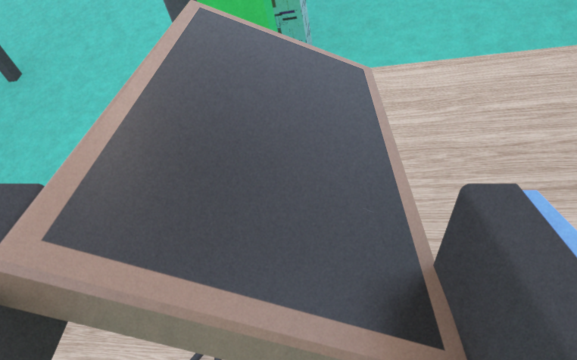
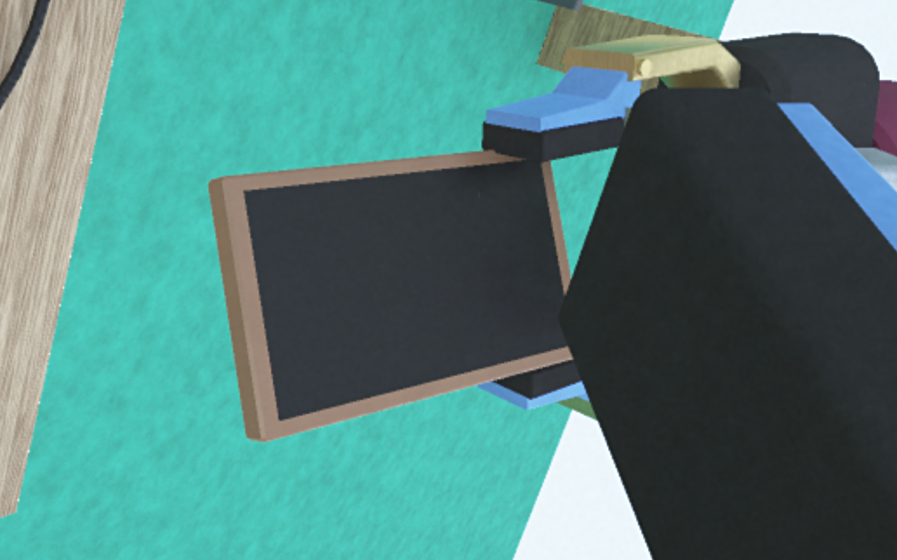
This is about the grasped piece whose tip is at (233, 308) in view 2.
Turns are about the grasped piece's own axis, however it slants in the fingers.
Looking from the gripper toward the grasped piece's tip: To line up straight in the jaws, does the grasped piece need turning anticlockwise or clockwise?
Anticlockwise
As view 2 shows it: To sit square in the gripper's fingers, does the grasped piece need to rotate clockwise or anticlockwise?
Clockwise
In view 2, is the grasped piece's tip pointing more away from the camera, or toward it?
Toward
